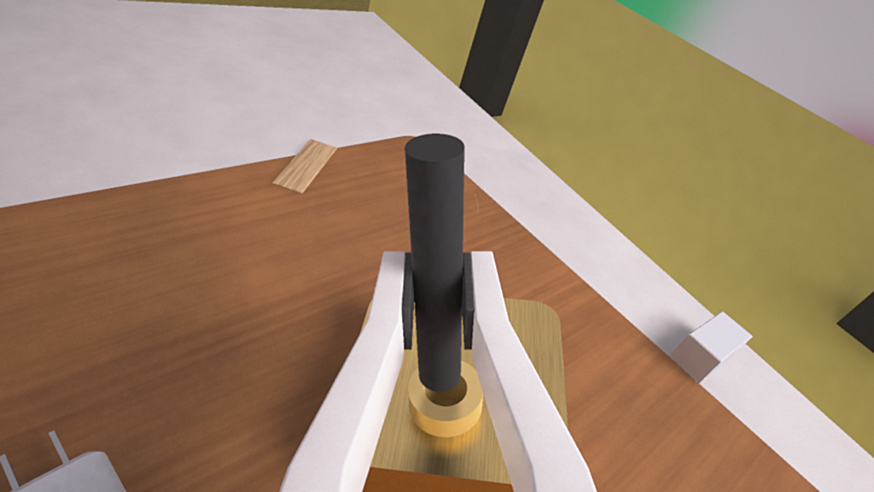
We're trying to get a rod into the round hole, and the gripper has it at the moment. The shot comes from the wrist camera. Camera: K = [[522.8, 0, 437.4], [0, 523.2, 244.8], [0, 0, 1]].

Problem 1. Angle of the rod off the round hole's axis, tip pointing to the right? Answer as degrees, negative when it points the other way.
1
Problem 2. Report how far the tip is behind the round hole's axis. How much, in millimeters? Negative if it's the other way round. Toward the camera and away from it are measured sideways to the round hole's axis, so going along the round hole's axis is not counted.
-1
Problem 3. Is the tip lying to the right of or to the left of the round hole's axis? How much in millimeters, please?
left, 2 mm
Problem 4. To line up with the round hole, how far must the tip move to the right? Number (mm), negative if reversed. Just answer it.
2
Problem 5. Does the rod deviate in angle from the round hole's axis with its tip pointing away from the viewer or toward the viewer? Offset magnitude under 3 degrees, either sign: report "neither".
neither
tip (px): (439, 374)
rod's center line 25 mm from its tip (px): (438, 323)
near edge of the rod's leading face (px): (439, 391)
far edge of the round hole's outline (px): (445, 369)
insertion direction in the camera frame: [0.00, 0.77, 0.63]
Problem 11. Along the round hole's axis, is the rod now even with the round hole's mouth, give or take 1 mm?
no
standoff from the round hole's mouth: 9 mm
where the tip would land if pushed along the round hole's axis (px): (439, 390)
